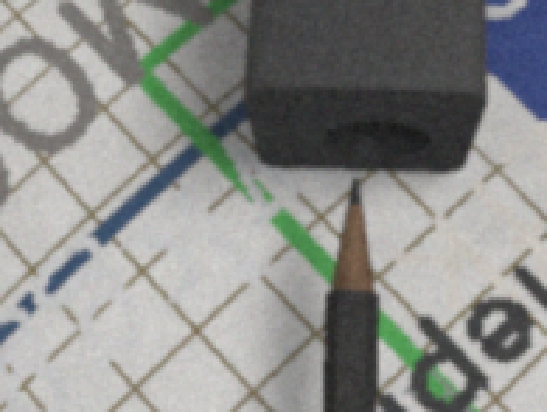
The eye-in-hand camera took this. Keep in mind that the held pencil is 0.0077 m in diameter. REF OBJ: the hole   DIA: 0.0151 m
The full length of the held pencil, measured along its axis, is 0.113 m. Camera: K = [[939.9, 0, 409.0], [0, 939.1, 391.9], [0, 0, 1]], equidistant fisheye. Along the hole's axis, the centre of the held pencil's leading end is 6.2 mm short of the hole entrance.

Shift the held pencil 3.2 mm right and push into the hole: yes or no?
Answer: Yes. It's already straight, so go ahead.
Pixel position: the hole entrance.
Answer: (378, 140)
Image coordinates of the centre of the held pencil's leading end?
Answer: (355, 178)
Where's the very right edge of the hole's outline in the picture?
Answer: (430, 142)
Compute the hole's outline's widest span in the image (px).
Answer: 103
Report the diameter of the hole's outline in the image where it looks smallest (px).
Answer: 37
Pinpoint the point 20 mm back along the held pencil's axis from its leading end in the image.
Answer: (352, 315)
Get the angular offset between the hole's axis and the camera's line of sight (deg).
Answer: 69
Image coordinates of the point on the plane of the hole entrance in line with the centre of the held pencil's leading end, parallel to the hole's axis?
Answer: (357, 138)
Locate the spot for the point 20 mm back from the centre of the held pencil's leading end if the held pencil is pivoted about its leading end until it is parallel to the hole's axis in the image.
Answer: (351, 315)
